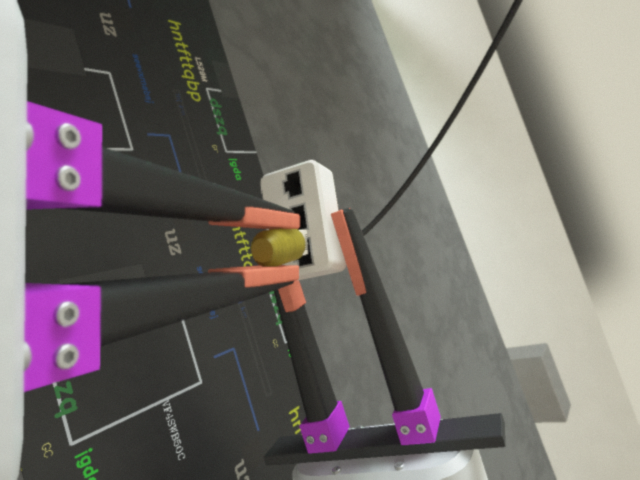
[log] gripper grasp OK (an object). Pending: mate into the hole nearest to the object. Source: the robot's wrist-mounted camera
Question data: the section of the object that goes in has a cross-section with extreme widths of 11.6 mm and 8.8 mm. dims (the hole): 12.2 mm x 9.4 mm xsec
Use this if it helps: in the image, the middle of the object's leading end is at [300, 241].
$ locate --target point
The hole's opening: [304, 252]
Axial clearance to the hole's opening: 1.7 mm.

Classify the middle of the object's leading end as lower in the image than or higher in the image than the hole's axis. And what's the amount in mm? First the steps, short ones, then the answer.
Tip at [300, 241], hole at [304, 252]
Gap along the axis ≈ 1.7 mm
Pushed straight in, it lands at [302, 242]
Its miss has a component of 10.0 px toward the top of the picture
Scale that way ≈ 2.04 px/mm
Offset = 10.0 / 2.04 = 4.9 mm
So: 4.9 mm higher

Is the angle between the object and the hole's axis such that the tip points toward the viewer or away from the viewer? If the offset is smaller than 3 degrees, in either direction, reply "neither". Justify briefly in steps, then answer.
Tip at [300, 241]
30 mm back along its center line: [278, 246]
If it were straight, that would be at [268, 233]
The difference has a component of 11.9 px toward the viewer
At about 2.02 px/mm, that's 11.9 / 2.02 = 5.9 mm
Its tail end leans asin(5.9 / 30) = 11° that way, so its tip points away from the viewer
So: away

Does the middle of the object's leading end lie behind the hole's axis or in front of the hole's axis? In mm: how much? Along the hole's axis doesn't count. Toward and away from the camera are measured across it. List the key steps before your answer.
Tip at [300, 241], hole at [304, 252]
Gap along the axis ≈ 1.7 mm
Pushed straight in, it lands at [302, 242]
Its miss has a component of 3.9 px away from the viewer
Scale that way ≈ 1.81 px/mm
Offset = 3.9 / 1.81 = 2.2 mm
So: 2.2 mm behind

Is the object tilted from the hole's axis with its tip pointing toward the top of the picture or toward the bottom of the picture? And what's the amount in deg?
8 degrees up

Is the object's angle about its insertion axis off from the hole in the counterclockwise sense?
No.

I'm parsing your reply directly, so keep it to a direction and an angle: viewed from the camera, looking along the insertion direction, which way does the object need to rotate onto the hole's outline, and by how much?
counterclockwise 11°

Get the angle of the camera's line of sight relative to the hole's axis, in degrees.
28

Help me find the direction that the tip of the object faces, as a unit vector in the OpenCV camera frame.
[0.27, -0.07, 0.96]
